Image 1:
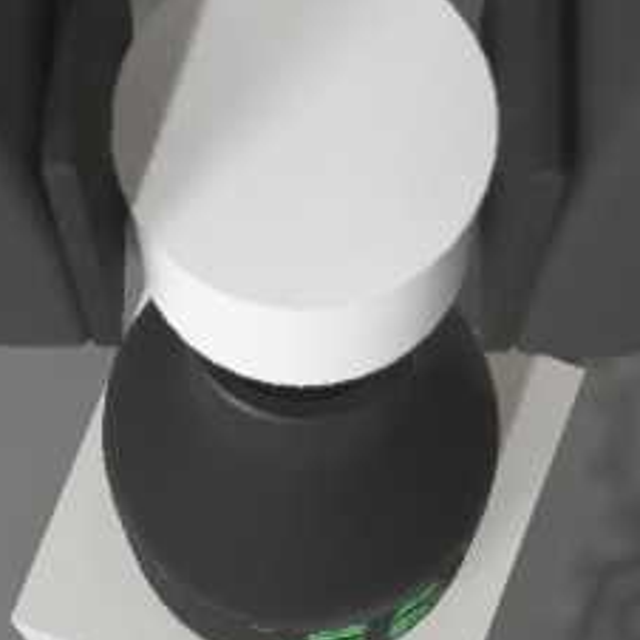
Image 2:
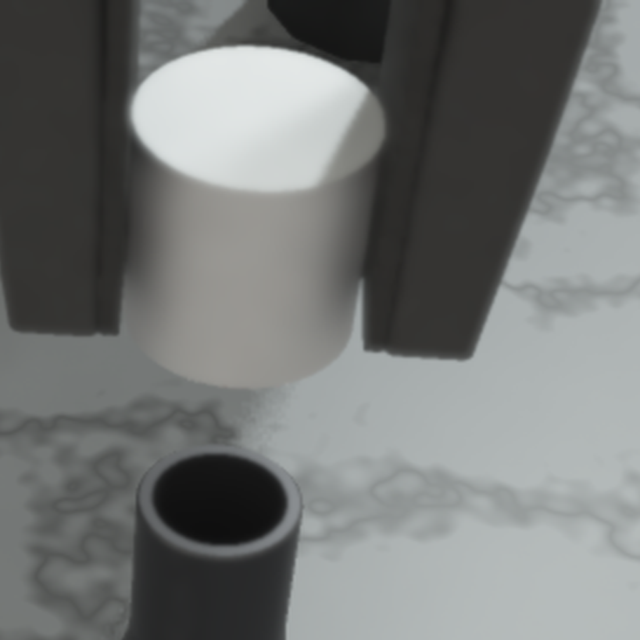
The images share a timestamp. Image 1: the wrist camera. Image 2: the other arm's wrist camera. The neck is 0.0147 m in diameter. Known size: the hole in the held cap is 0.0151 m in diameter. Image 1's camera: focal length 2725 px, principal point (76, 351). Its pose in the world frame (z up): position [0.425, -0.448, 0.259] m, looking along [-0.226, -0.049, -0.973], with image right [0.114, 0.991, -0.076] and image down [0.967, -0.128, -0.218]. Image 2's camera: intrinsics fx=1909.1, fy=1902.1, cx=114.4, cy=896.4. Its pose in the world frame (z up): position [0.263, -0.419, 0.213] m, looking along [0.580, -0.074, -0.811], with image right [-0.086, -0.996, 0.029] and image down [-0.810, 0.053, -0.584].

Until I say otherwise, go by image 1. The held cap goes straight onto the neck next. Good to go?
Yes. It's lined up and straight, so push it straight on.
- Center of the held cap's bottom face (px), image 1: (303, 220)
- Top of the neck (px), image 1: (301, 304)
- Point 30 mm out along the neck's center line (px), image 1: (304, 162)
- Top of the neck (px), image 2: (219, 499)
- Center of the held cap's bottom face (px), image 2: (237, 316)
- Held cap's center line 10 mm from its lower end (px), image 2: (249, 206)
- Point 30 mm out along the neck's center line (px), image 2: (249, 197)
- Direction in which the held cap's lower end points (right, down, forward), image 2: [-0.03, 0.59, 0.81]
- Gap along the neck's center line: 19.2 mm
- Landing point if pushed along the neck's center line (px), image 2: (220, 499)
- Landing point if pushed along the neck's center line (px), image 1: (301, 304)
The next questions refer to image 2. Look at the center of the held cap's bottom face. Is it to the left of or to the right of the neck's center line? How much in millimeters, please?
0.0 mm
